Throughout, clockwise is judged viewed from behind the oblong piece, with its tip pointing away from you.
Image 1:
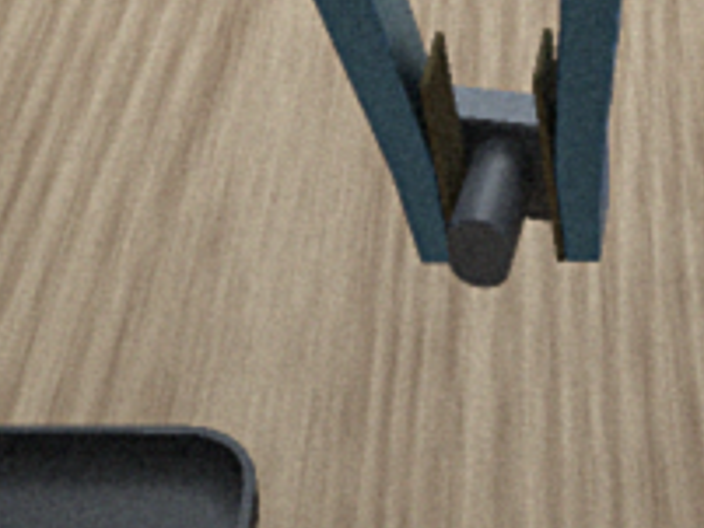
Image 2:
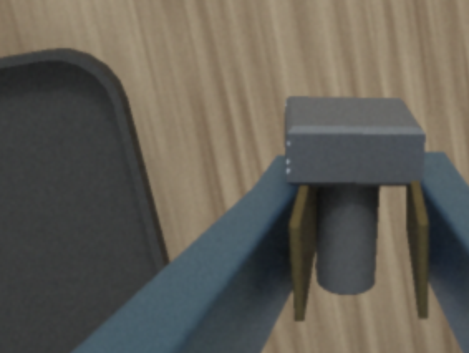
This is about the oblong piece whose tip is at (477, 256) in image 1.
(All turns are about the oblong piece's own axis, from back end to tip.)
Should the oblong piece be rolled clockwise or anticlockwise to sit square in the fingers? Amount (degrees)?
Clockwise, 6.5 degrees
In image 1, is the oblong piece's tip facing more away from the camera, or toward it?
Toward
